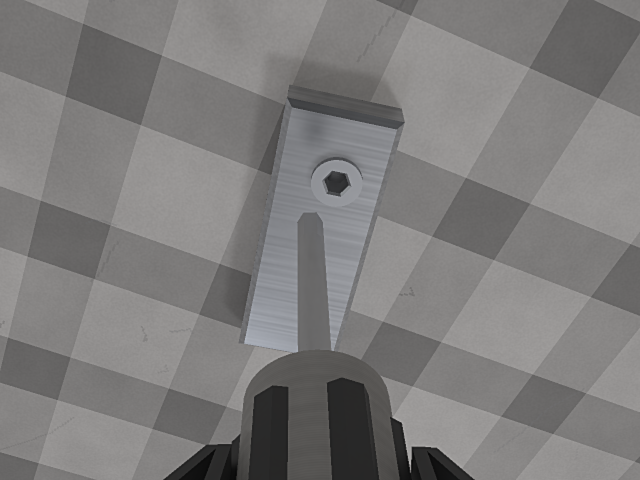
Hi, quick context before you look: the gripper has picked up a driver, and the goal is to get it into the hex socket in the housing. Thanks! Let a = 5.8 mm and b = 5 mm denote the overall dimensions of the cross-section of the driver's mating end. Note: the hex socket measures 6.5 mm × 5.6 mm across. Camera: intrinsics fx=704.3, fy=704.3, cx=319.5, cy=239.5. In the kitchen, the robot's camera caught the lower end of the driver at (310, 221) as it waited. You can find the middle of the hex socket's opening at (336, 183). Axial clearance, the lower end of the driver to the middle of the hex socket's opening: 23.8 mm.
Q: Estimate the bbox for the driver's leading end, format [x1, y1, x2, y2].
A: [298, 211, 321, 230]
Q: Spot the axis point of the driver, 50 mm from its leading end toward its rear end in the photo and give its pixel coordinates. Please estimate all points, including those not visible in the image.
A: (315, 369)
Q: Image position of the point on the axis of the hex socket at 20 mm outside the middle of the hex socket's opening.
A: (336, 221)
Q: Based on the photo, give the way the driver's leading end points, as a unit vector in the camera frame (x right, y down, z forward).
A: [-0.03, -0.52, 0.86]
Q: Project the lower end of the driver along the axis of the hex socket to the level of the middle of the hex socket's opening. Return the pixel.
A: (313, 176)
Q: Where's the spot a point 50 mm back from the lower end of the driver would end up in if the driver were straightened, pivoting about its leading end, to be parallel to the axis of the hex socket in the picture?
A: (299, 366)
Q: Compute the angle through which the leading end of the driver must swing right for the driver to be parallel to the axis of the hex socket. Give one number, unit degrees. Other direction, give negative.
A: +3
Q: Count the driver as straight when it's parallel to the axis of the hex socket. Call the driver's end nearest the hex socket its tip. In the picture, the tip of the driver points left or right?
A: left
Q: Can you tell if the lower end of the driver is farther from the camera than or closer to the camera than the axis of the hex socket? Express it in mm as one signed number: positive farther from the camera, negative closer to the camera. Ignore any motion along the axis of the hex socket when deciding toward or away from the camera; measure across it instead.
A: -1.9
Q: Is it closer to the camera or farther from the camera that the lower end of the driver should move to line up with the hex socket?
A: Farther
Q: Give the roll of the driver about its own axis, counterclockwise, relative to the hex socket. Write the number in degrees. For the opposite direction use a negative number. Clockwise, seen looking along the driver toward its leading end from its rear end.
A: +12
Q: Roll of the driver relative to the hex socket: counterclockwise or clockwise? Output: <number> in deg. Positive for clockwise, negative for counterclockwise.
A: -12
